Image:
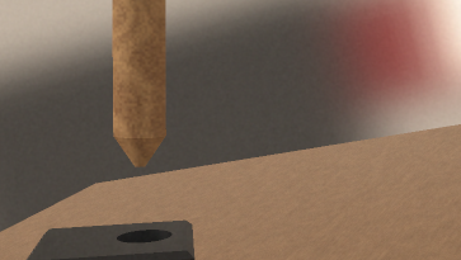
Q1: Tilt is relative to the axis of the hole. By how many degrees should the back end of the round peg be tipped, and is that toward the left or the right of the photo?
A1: 3°, toward the left.
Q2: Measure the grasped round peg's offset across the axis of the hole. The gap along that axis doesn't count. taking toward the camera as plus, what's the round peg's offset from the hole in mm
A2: -3.8 mm
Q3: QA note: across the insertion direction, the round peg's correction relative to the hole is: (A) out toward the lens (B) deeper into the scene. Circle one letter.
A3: A
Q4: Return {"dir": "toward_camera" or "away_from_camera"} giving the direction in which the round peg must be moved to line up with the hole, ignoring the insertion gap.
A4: {"dir": "toward_camera"}
